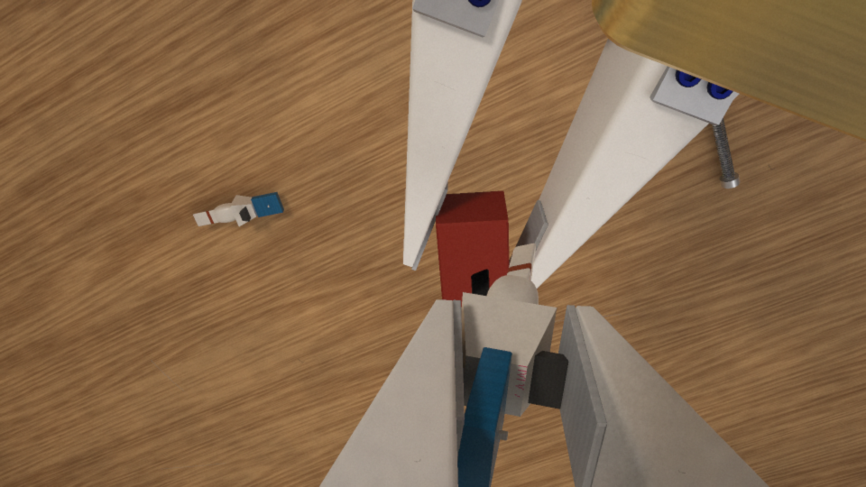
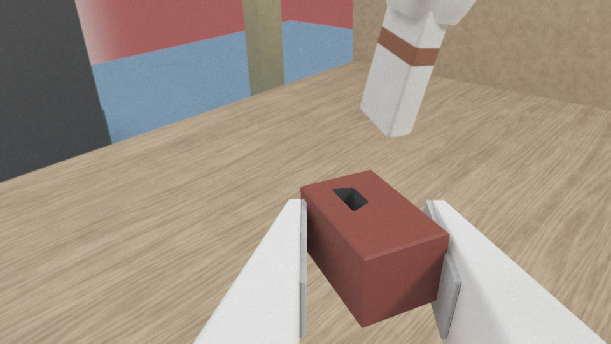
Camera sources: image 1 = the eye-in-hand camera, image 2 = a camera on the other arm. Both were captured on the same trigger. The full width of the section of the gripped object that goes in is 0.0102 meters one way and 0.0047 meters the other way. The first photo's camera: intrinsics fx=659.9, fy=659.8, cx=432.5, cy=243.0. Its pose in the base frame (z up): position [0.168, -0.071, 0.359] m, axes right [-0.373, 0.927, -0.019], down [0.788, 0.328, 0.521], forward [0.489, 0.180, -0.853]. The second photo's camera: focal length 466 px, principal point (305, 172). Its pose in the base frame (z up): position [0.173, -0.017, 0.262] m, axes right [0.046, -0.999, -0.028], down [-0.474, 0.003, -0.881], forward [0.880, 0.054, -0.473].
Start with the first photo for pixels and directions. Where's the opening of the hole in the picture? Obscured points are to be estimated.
(480, 284)

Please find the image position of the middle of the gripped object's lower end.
(523, 261)

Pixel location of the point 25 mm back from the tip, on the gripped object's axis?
(508, 321)

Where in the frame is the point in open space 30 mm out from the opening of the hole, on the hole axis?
(485, 356)

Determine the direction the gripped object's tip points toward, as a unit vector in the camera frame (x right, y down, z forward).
[0.23, -0.43, 0.87]

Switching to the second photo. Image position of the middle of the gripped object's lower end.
(386, 122)

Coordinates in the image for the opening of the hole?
(351, 197)

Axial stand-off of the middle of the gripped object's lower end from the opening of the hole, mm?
29 mm

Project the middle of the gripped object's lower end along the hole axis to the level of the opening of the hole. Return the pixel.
(377, 280)

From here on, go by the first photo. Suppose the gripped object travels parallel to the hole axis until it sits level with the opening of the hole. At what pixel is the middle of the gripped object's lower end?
(512, 200)

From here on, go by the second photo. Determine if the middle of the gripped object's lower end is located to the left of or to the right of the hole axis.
right

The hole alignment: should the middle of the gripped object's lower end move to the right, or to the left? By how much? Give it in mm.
6 mm left

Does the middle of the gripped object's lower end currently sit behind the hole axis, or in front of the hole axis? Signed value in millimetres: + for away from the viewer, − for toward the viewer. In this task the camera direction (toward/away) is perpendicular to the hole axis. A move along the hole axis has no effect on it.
-27

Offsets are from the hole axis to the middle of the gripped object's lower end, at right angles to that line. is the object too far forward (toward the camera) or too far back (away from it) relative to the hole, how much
too far forward, 27 mm

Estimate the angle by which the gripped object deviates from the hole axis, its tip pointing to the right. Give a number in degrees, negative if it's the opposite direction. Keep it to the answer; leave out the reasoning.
-13

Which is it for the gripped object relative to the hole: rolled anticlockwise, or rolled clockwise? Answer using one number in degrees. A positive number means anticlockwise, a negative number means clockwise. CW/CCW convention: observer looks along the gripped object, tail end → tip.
-7

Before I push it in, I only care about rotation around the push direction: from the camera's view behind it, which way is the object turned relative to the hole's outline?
Clockwise

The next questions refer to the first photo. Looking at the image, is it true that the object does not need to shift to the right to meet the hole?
Yes

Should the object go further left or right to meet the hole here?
left
